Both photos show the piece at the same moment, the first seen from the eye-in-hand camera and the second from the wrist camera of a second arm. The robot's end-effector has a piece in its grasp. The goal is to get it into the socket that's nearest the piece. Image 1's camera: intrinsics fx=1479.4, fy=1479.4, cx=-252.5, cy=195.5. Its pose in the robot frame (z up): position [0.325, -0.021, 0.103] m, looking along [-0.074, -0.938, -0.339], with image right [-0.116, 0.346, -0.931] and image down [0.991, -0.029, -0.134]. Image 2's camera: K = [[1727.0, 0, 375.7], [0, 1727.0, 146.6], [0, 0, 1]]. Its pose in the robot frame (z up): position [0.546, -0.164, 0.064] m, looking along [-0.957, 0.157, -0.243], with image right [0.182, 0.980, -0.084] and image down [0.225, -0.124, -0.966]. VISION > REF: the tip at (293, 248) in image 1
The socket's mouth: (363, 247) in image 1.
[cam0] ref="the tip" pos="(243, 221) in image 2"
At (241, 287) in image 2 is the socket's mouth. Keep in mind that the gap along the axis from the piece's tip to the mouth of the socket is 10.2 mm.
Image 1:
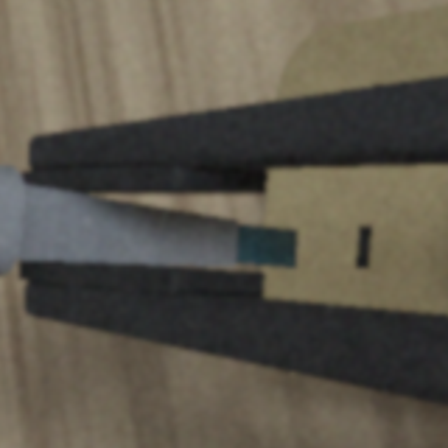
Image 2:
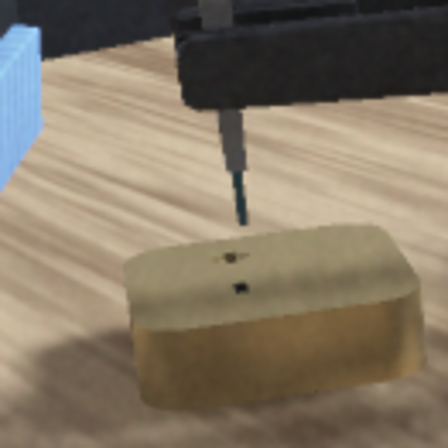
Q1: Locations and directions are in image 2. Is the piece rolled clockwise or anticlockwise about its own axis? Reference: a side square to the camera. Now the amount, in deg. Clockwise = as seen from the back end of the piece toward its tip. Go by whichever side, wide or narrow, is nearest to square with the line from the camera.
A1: Hard to tell from this view: somewhere between 41° clockwise and 14° anticlockwise. I'd look again from closer, or from another side.
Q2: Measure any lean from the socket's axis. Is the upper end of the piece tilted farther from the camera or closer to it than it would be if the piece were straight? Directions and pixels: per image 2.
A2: closer
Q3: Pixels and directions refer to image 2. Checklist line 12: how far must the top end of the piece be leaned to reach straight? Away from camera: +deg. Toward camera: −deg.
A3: 3°
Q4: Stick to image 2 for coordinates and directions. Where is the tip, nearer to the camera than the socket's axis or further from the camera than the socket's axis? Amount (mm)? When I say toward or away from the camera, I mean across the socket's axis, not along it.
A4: nearer, 1.3 mm
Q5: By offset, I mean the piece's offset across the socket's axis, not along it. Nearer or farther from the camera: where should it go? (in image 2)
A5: farther
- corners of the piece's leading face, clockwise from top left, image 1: (290, 229), (299, 229), (296, 268), (287, 268)
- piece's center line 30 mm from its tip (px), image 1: (38, 224)
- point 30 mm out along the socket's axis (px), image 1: (127, 210)
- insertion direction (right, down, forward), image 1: [0.93, 0.13, 0.34]
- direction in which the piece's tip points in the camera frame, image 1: [0.94, 0.09, 0.32]
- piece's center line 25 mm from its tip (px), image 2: (220, 49)
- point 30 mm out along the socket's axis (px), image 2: (219, 82)
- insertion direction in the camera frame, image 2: [0.08, 0.97, 0.24]
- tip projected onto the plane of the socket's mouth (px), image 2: (250, 289)
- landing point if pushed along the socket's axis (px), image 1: (370, 260)
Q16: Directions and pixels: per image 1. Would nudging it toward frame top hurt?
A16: No
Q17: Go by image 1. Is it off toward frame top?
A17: No
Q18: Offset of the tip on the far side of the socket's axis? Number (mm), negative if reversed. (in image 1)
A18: -1.3
